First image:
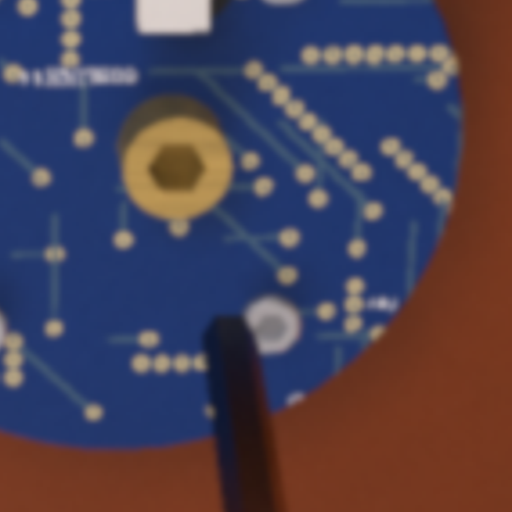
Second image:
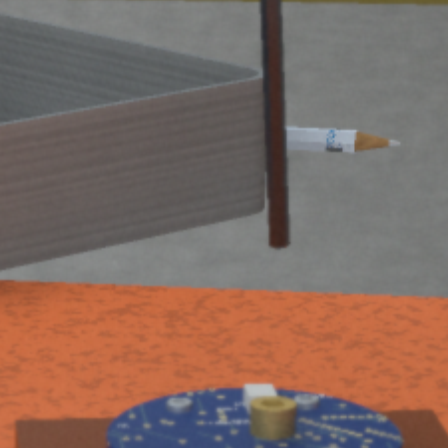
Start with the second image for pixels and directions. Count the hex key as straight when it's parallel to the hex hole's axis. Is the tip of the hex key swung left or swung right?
It's swung right.
